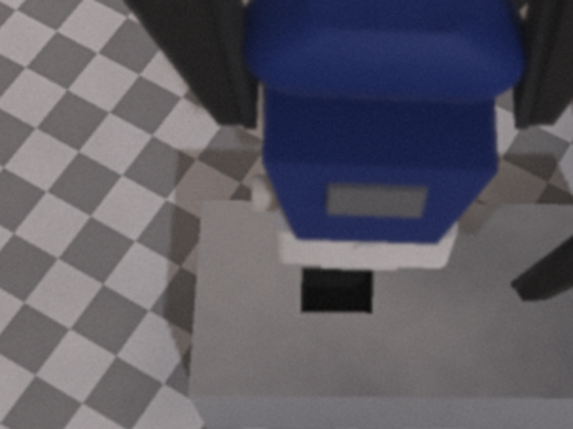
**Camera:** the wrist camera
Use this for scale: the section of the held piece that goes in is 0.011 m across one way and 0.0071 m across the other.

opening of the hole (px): (337, 290)
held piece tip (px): (359, 248)
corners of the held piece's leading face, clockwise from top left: (324, 226), (394, 229), (394, 270), (323, 268)
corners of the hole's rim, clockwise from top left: (304, 270), (370, 270), (370, 310), (303, 310)
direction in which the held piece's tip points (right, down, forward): [-0.08, 0.34, 0.94]
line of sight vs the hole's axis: 23°
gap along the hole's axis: 21.7 mm
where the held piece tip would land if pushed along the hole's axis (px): (359, 303)

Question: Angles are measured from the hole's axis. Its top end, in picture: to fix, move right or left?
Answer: left

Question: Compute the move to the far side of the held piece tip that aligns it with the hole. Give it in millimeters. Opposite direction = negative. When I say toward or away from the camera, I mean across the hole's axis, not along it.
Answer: 2.4

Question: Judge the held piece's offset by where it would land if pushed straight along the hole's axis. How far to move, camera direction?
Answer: 2.4 mm away from the camera.

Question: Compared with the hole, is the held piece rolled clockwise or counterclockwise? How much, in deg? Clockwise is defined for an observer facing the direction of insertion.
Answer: 0°

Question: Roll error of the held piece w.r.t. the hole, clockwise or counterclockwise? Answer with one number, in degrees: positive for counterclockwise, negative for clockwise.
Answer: 0

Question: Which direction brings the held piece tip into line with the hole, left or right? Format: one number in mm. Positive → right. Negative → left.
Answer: -3.7

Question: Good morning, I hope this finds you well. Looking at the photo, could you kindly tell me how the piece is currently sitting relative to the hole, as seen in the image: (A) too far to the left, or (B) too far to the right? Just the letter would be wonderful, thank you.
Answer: B
